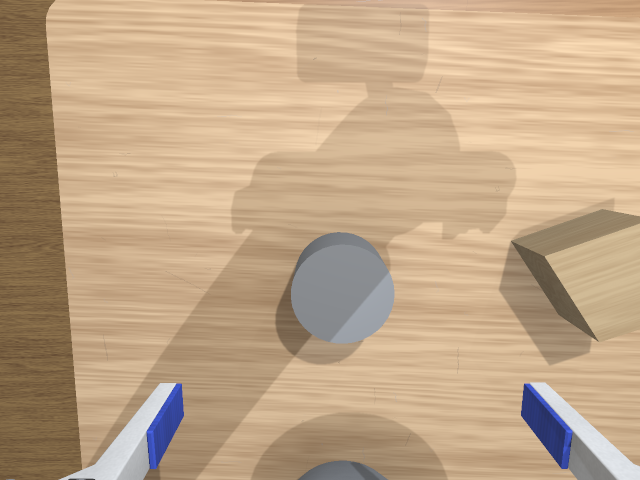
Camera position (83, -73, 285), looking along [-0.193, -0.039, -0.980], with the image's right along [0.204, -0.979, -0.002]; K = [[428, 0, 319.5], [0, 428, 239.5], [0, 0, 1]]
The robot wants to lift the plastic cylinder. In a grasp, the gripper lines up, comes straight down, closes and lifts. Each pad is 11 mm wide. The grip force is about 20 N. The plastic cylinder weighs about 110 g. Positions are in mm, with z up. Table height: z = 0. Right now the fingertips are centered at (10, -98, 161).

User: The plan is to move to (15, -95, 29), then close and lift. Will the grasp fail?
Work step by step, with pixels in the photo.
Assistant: Open fingertips: (246, 270) and (421, 270)
Their height above the table: 29 mm
Way in: clear.
The fingers overlap it by 12 mm from their tips.
Width at the pads: 60 mm
Once gripped, the pads press on it about 10° from head-on.
Weight: about 110 g
Center of mass: (341, 285), 12 mm horizontally from the middle of where it's gripped
The pads can hold that.
Answer: No
